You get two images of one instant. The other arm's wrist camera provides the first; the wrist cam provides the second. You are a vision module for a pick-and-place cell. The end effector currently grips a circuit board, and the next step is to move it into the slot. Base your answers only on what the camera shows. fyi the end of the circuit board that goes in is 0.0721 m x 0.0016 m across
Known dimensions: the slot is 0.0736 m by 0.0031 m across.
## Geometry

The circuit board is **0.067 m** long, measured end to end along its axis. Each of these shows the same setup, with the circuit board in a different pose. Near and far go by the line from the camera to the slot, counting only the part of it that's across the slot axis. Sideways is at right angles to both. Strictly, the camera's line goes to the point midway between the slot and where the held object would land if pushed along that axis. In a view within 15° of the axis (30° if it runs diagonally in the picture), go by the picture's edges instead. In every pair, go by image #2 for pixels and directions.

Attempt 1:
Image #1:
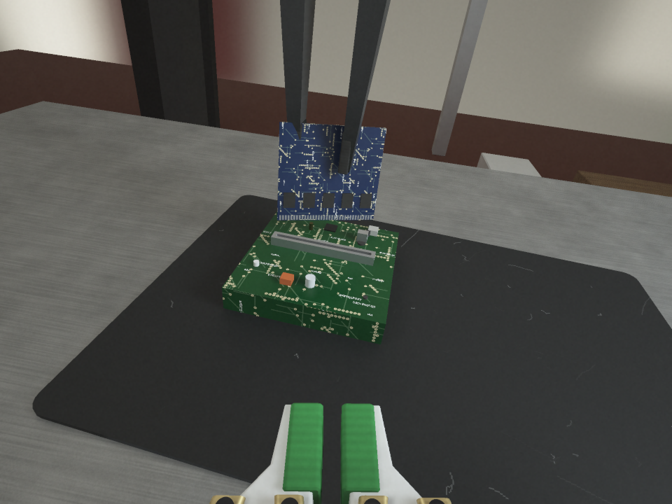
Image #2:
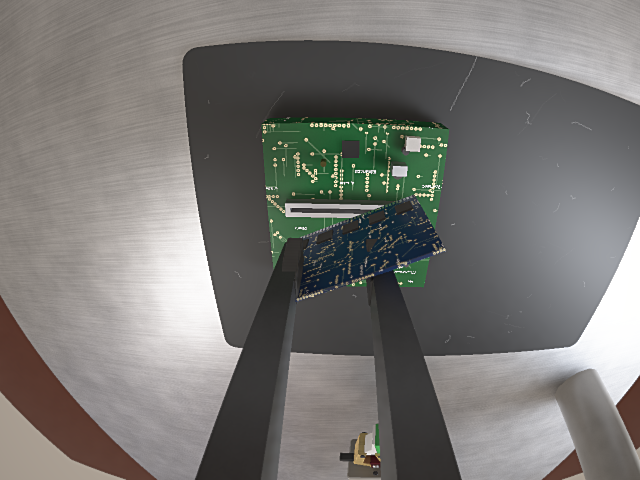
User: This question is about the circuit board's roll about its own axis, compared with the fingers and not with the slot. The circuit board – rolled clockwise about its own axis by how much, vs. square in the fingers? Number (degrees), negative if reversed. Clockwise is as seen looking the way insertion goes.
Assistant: -23.8
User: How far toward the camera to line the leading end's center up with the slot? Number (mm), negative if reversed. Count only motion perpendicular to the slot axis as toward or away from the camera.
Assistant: -4.5
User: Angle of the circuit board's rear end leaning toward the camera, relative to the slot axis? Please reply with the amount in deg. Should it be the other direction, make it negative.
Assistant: 7.3
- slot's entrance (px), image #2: x=351, y=211
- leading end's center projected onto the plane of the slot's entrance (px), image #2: x=351, y=204

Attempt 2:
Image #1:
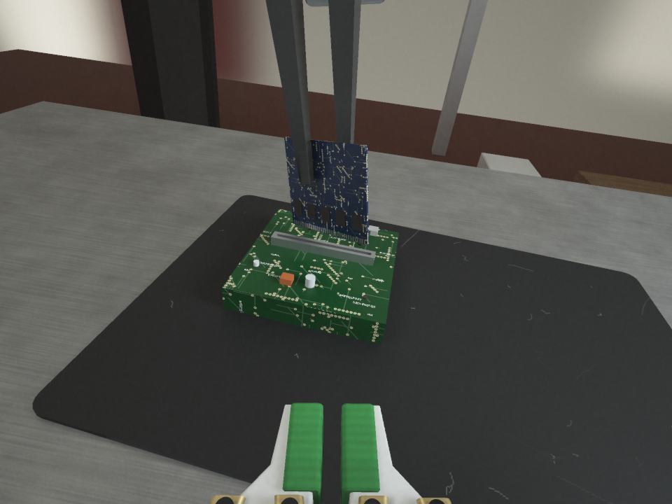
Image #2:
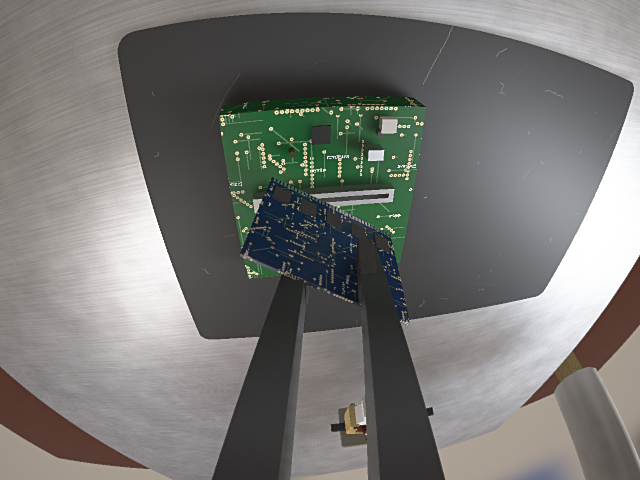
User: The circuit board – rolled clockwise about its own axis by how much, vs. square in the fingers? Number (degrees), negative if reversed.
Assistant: 28.0
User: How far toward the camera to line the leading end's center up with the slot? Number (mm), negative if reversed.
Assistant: -0.6
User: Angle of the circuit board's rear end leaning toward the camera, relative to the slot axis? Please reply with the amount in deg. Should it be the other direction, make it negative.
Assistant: 8.7
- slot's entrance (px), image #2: x=325, y=200
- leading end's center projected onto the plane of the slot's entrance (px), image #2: x=330, y=197

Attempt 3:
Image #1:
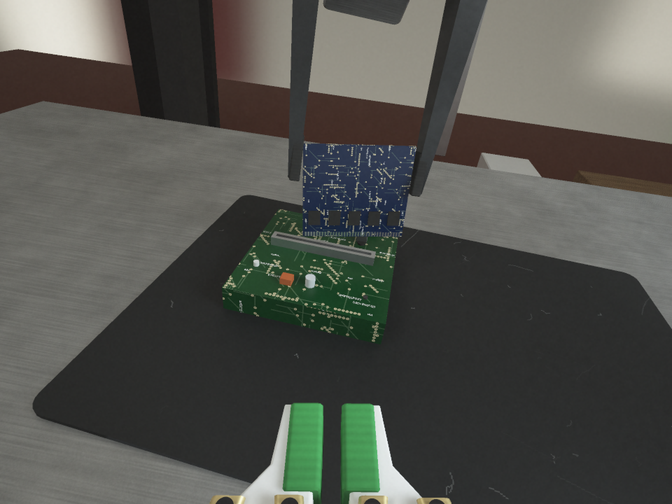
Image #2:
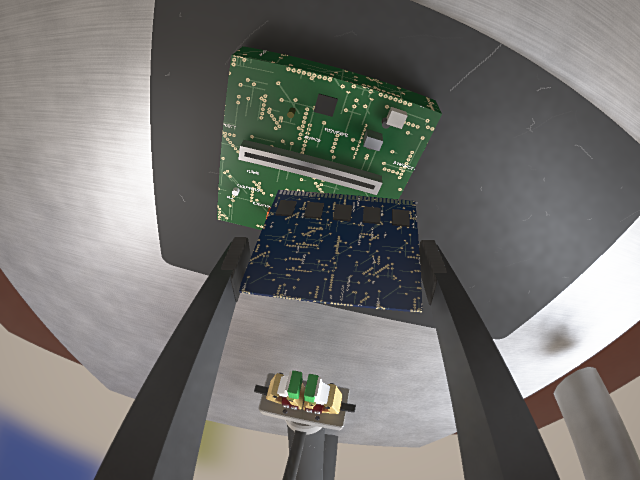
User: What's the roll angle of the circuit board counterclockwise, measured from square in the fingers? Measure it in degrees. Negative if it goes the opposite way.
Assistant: 0.3
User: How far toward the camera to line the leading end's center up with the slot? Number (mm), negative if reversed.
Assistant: 4.0
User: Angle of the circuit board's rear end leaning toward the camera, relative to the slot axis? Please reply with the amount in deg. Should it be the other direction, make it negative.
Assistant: 0.7
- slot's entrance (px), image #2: x=310, y=170
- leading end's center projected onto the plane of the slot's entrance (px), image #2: x=347, y=181

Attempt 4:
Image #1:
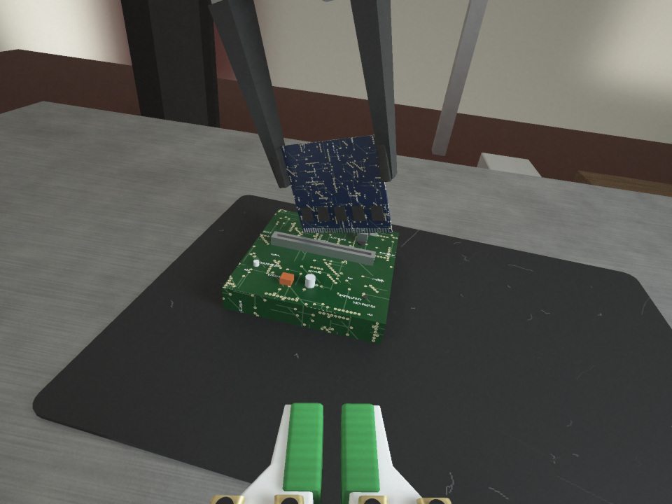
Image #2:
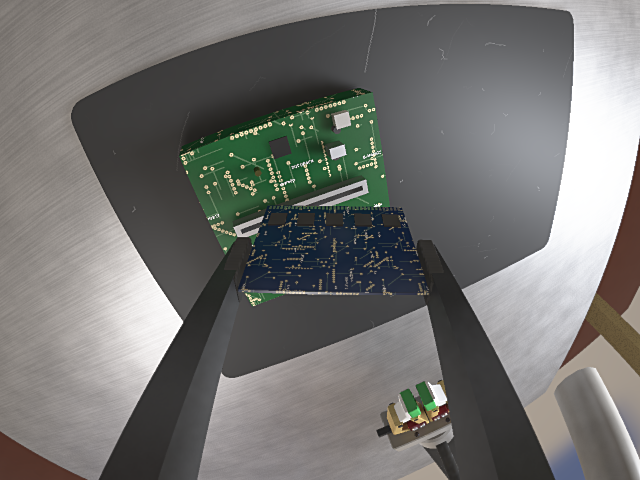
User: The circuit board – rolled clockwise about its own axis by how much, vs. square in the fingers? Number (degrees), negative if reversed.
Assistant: 0.0
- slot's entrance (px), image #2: x=302, y=208
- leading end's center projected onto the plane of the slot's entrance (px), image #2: x=327, y=197

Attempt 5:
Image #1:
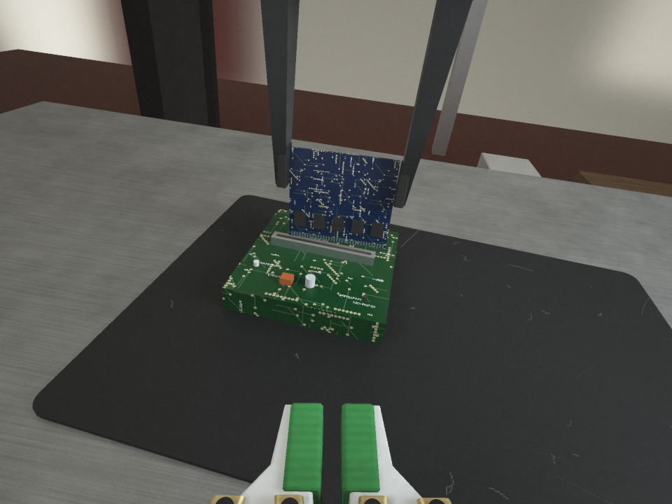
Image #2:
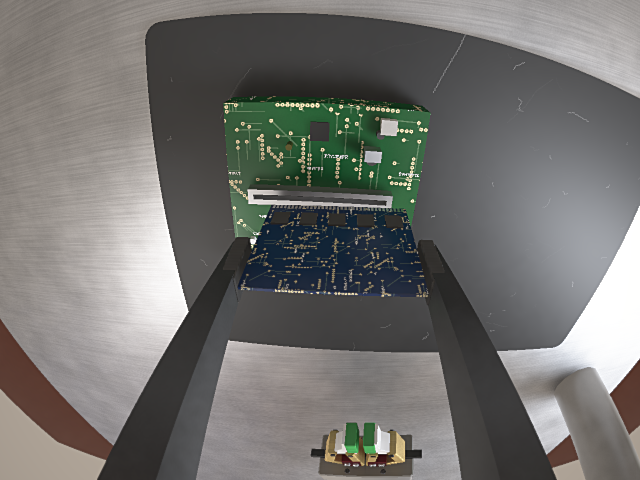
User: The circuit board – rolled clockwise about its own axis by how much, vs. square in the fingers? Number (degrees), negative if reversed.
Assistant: 0.0
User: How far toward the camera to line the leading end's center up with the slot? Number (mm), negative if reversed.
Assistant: 1.3
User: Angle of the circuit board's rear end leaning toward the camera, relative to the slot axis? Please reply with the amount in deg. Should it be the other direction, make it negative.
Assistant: 0.0
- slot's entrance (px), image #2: x=319, y=199
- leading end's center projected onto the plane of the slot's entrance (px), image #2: x=338, y=202

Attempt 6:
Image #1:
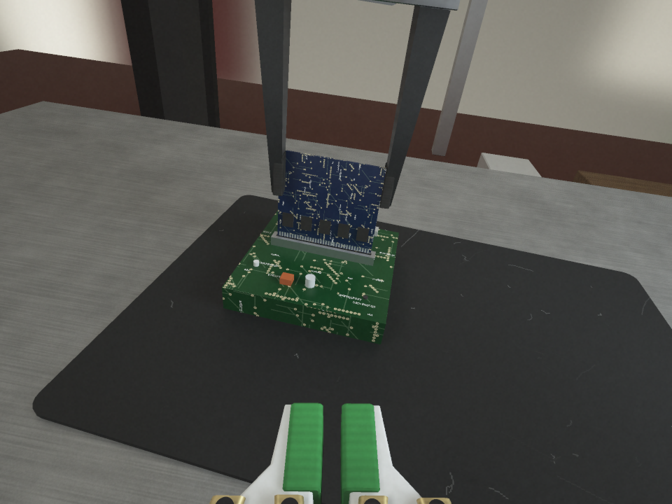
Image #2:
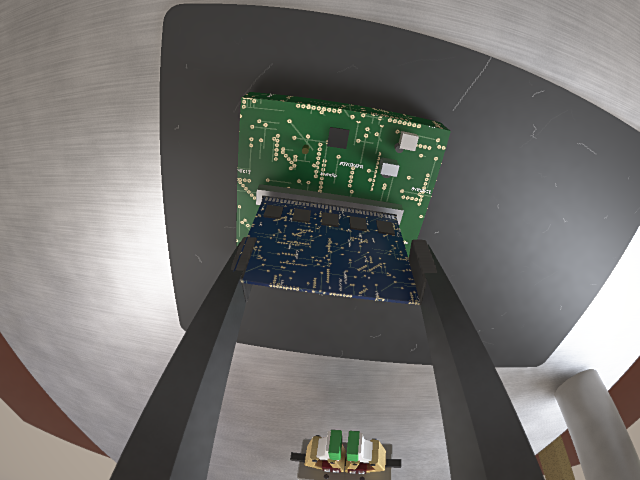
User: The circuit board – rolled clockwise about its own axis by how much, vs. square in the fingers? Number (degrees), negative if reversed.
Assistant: 8.4
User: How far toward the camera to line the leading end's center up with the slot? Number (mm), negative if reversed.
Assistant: -0.1
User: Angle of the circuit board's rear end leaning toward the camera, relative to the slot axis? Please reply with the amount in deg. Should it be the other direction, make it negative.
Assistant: 0.0
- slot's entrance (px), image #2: x=330, y=207
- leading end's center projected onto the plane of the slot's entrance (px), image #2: x=330, y=206
